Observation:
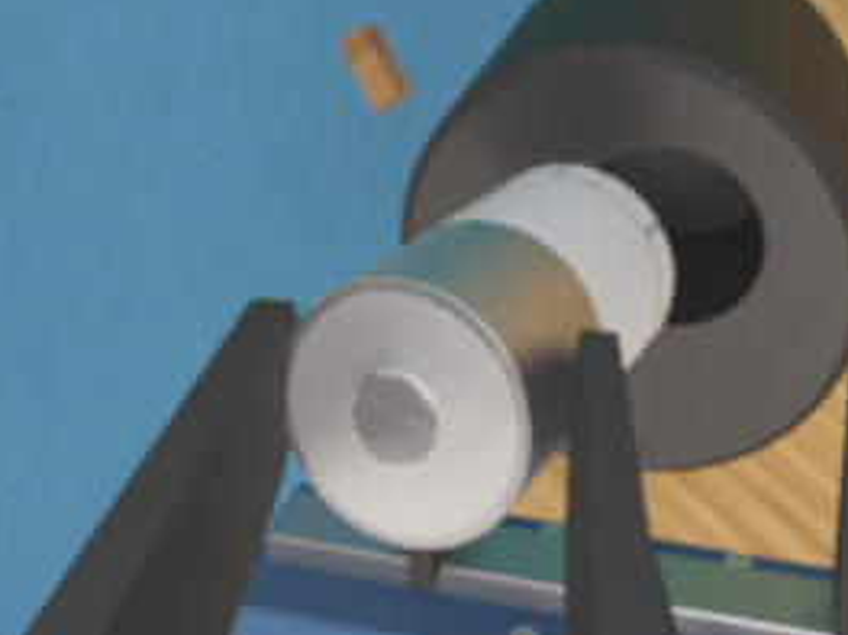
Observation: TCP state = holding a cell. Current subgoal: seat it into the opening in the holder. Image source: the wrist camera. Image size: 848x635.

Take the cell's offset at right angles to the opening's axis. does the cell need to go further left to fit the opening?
no
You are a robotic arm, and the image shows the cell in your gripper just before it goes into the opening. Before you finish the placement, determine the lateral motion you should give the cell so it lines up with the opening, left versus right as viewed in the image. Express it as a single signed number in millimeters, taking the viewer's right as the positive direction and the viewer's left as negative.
+10.3 mm
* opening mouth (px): x=665, y=237
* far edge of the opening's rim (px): x=636, y=318
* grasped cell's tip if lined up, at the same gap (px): x=643, y=315
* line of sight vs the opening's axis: 26°
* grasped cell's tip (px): x=572, y=265
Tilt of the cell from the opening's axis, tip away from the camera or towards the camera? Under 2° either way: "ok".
away
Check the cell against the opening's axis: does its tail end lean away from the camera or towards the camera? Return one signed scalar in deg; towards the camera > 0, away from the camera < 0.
6
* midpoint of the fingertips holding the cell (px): x=434, y=376
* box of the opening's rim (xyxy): [569, 146, 765, 326]
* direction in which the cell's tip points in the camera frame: [0.41, -0.11, 0.90]
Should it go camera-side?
No.
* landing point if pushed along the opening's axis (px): x=601, y=194
